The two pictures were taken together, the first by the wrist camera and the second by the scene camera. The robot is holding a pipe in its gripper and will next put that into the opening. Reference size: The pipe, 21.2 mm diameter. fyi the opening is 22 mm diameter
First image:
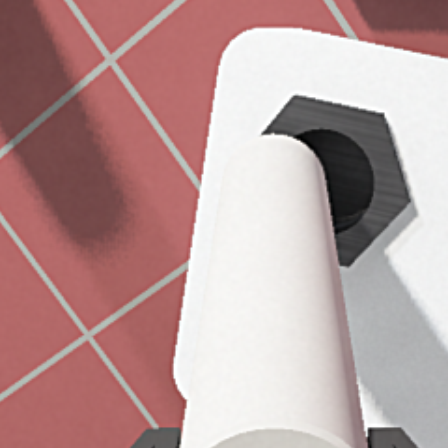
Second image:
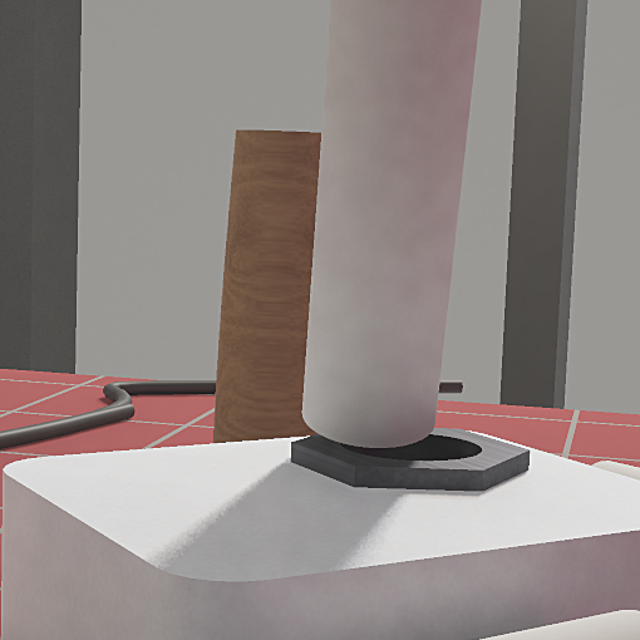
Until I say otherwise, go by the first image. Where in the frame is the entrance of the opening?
[321, 183]
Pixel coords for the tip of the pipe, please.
[273, 185]
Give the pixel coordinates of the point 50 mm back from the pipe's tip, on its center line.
[273, 289]
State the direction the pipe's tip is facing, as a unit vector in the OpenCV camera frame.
[-0.01, -0.47, 0.88]
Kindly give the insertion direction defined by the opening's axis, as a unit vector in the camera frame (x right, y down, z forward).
[0.23, -0.31, 0.92]
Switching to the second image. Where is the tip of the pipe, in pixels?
[368, 416]
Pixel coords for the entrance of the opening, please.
[410, 445]
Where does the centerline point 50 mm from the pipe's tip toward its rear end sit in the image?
[396, 109]
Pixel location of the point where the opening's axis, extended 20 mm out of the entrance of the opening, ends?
[416, 317]
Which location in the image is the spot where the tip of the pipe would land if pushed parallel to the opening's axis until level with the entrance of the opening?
[367, 436]
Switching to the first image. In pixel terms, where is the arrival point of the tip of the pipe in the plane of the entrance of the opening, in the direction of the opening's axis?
[277, 183]
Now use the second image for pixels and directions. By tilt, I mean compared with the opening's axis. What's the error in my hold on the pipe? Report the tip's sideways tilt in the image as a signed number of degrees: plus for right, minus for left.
-3°
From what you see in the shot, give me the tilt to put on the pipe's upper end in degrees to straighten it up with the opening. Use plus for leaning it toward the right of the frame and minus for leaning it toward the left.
-3°
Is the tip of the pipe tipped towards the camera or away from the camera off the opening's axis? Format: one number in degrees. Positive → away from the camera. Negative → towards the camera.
16
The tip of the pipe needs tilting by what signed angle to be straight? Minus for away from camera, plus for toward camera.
+16°
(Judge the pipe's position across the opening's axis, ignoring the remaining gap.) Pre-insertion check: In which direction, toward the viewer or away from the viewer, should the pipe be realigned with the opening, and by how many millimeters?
Toward the viewer, 6 mm
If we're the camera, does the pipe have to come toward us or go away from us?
toward us
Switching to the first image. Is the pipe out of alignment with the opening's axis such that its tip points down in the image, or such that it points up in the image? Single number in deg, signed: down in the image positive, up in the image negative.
-9
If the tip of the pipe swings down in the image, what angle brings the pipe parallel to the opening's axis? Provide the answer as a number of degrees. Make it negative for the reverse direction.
9
